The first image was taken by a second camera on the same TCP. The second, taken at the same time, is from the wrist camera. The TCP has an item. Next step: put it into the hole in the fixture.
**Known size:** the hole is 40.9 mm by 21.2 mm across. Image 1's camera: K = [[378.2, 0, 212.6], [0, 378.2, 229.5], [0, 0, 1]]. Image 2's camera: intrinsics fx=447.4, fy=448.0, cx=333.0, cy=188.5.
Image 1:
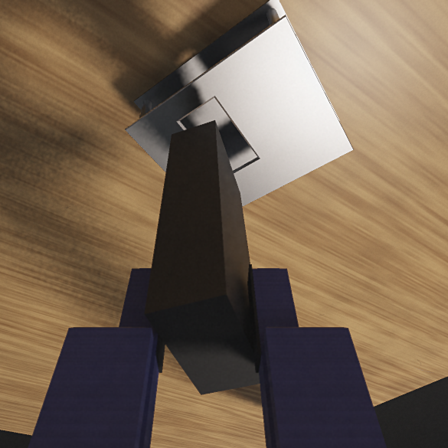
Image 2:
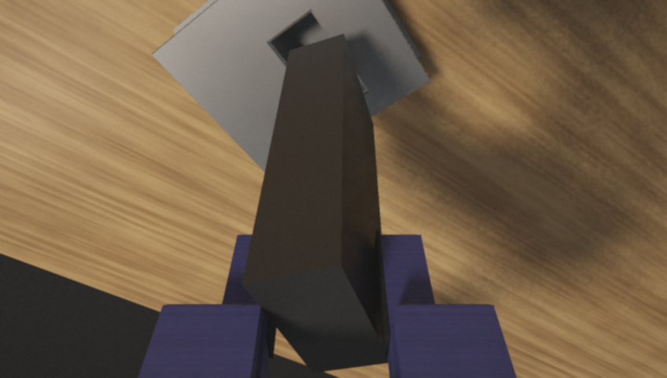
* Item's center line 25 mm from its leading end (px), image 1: [208, 194]

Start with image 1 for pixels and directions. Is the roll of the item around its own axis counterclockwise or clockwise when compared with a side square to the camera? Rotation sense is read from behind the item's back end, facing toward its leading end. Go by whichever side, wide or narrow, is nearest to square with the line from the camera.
Counterclockwise
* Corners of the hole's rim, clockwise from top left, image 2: [269, 42], [311, 12], [366, 91], [327, 116]

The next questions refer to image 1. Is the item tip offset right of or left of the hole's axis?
Left

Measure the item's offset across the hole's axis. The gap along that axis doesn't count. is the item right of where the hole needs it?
no
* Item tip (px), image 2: [334, 89]

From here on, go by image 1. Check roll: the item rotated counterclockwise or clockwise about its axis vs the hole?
Clockwise
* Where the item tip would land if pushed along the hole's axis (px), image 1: [208, 141]
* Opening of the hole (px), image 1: [220, 140]

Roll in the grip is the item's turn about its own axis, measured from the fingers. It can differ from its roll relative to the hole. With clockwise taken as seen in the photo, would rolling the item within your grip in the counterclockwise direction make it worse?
Yes

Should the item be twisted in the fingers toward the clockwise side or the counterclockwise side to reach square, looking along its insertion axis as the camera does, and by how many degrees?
the clockwise side, 18 degrees

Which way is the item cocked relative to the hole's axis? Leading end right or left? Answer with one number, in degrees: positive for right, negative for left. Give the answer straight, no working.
-1
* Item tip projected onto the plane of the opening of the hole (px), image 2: [334, 67]

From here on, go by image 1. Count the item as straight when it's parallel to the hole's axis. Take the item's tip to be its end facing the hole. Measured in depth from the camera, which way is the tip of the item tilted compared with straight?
Away from the camera

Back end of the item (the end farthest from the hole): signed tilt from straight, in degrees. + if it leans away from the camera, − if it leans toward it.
-6°
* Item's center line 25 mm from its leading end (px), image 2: [332, 127]
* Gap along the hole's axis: 21.8 mm
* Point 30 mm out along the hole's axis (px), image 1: [221, 175]
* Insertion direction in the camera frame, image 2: [0.00, -0.60, 0.80]
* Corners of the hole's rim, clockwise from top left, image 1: [179, 121], [214, 98], [257, 158], [224, 176]
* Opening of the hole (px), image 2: [319, 67]
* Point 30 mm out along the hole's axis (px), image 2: [317, 99]
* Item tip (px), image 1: [207, 165]

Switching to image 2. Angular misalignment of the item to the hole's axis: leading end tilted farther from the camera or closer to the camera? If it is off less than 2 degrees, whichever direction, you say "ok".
Closer

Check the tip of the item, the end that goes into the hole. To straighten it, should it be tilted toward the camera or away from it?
Away from it

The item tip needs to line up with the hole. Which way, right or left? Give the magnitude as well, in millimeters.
6.2 mm left

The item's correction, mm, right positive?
-6.2 mm
